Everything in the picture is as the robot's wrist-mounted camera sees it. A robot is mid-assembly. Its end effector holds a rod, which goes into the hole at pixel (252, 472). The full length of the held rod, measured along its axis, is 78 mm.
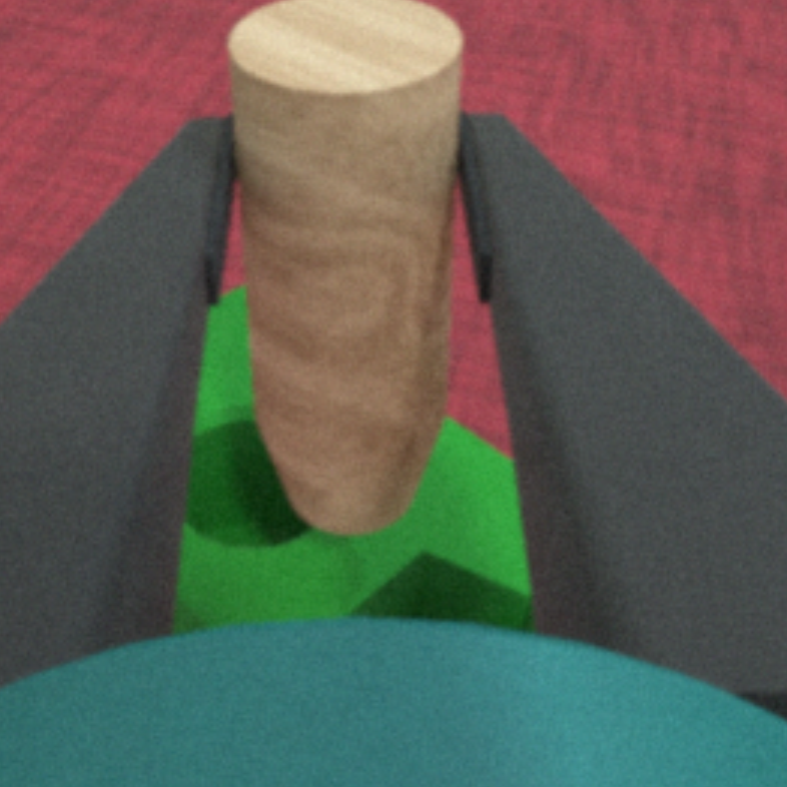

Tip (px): (351, 484)
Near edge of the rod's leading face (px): (349, 534)
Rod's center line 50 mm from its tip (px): (347, 225)
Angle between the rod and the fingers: 90°
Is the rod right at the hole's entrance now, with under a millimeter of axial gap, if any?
No
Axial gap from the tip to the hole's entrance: 15.4 mm
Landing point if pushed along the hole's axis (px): (343, 550)
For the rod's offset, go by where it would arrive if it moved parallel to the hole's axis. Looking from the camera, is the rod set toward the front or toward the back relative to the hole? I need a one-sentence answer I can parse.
It is set toward the front.
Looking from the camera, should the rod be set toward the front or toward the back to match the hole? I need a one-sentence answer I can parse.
It should be set toward the back.
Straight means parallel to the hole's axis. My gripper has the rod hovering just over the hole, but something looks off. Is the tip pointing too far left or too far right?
Too far right.
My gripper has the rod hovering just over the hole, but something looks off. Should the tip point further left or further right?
Further left.
